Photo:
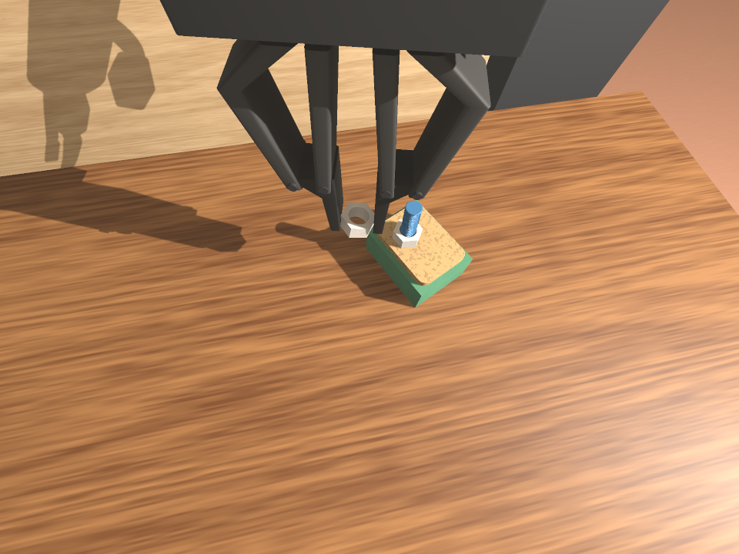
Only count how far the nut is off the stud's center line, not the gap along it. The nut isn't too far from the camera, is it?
No, it isn't.
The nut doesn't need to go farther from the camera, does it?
Yes, it does.
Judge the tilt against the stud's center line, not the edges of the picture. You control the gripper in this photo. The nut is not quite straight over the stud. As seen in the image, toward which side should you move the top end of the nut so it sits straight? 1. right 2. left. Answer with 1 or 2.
2
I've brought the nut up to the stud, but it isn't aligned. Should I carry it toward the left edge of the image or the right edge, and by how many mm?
The right edge, 35.7 mm
